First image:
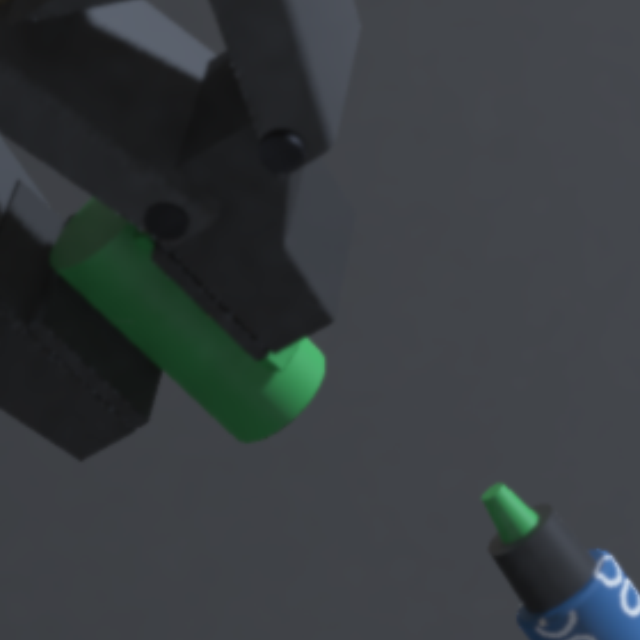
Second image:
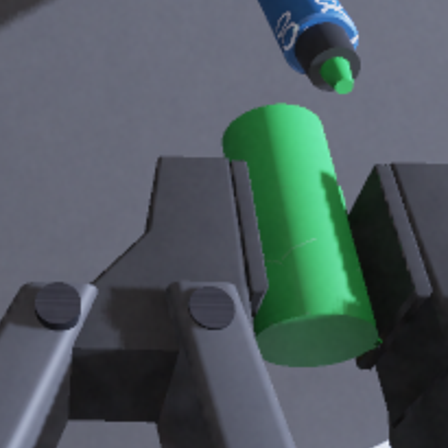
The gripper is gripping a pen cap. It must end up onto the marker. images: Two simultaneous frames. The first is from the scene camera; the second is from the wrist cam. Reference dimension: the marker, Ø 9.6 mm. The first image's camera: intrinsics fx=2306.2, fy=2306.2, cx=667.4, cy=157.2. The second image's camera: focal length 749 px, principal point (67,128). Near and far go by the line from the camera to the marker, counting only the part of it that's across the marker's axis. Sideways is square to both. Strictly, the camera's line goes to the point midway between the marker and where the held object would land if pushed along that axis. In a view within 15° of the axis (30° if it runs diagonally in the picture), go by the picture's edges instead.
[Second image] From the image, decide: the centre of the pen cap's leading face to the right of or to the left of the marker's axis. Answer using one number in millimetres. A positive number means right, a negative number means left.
-12.5

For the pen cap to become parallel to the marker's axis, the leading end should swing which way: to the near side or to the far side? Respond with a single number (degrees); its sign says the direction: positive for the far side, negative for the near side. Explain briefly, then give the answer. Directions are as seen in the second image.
Leading end at (271,135)
30 mm back along its center line: (313,338)
If it were straight, that would be at (331,298)
The difference has a component of 40.4 px to the far side
At about 6.28 px/mm, that's 40.4 / 6.28 = 6.4 mm
Its rear end leans asin(6.4 / 30) = 12° that way, so its leading end points to the near side
Answer: 12

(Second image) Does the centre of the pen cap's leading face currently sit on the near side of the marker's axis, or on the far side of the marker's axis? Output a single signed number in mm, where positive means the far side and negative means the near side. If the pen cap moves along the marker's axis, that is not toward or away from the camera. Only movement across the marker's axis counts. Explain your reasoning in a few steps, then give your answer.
The second image: leading end at (271,135), marker at (344,86)
The first image: leading end at (280,397), marker at (492,491)
Let g be the gap along the axis, d the offset away from the second image's camera, and s the offset to the right in the second image
s ≈ -12.5 mm
In the second image it looks 1.4 mm out along the axis: 0.59 g + 0.81 d + 0.07 s = 1.4
In the first image it looks 23.1 mm out along the axis: 0.94 g - 0.33 d + 0.01 s = 23.1
Solving: g = 20.5 mm, d = -12.1 mm
Answer: -12.1
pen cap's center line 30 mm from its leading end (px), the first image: (101,224)
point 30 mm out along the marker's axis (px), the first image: (338,281)
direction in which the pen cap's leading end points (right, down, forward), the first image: [0.56, 0.67, 0.48]
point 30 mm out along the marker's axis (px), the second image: (411,204)
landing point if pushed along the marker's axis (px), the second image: (244,63)
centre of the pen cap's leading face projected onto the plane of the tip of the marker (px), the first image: (382,532)

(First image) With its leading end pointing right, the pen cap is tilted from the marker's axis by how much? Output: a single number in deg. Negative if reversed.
8

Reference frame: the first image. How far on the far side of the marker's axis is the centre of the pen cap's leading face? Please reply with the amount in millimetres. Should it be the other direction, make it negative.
11.9

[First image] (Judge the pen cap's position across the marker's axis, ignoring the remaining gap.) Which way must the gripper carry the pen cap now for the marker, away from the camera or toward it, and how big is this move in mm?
Toward the camera, 11.9 mm.
